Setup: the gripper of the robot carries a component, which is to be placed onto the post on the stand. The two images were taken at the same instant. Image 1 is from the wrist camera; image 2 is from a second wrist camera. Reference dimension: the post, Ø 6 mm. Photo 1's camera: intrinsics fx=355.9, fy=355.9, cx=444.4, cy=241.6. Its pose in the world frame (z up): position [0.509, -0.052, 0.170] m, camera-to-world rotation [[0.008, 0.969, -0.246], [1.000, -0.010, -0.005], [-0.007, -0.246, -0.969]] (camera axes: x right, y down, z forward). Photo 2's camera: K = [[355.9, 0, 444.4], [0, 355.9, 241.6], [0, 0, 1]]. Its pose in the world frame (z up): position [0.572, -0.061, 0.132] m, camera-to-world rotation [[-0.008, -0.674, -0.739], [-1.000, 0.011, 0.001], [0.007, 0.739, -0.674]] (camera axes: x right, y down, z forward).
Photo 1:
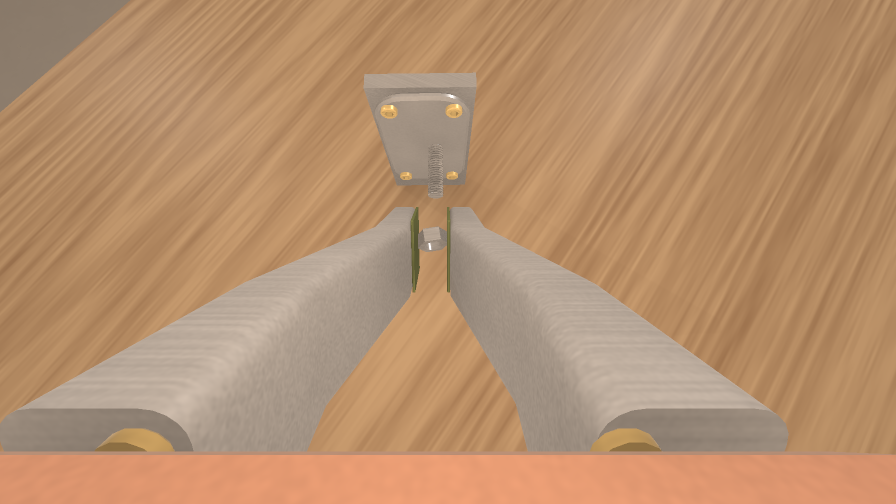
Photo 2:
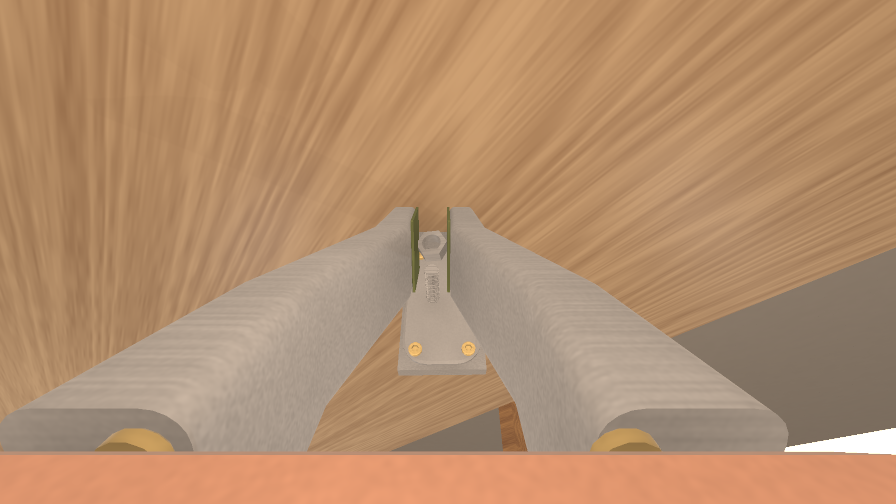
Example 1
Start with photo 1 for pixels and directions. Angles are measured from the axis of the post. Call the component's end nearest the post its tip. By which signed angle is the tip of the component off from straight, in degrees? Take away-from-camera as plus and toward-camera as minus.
+10.1°
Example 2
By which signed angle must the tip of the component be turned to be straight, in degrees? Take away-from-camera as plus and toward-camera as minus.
-10.1°
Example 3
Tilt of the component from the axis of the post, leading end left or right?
left
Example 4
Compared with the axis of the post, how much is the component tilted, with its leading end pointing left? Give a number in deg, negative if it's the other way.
+8.6
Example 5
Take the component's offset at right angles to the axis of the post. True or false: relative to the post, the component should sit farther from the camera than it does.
True
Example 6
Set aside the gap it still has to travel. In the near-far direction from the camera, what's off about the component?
It's too near the camera.
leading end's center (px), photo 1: [431, 233]
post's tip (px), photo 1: [435, 195]
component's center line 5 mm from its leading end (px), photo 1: [433, 245]
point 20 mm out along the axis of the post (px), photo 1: [435, 247]
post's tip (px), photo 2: [431, 269]
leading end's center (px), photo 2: [434, 249]
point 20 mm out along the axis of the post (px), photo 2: [429, 235]
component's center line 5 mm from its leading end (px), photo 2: [431, 242]
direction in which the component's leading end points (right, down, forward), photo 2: [0.16, 0.53, 0.83]
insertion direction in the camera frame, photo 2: [0.01, 0.67, 0.74]
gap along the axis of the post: 15.4 mm
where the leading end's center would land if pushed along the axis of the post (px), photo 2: [435, 275]
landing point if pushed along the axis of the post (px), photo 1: [431, 193]
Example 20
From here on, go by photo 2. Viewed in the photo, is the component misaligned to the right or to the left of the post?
Right
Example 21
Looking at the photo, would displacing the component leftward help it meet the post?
Yes
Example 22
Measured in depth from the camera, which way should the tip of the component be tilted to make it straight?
Toward the camera
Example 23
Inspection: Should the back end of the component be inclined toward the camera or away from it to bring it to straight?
The back end should be inclined 9.3° away from the camera.
